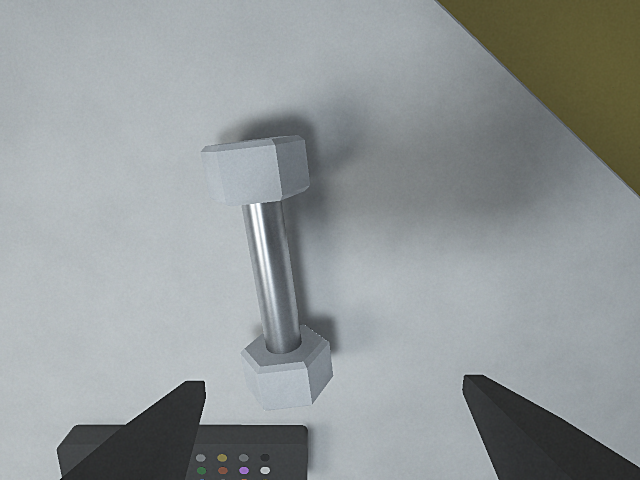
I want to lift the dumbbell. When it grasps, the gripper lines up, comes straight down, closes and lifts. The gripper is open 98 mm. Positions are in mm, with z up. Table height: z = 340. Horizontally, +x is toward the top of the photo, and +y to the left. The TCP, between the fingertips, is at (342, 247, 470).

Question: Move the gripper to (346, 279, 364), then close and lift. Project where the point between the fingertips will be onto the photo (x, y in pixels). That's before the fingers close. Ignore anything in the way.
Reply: (273, 274)

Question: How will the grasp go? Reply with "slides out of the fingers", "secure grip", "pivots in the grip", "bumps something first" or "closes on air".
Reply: secure grip

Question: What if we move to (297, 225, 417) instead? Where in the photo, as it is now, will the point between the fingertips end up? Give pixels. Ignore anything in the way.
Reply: (368, 392)

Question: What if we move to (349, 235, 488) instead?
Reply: (378, 400)

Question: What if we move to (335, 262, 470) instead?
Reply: (298, 400)

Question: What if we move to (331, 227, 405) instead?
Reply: (363, 326)

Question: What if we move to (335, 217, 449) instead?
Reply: (401, 365)

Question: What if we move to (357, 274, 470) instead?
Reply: (262, 350)

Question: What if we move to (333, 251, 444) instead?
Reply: (322, 366)

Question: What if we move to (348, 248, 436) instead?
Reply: (330, 326)
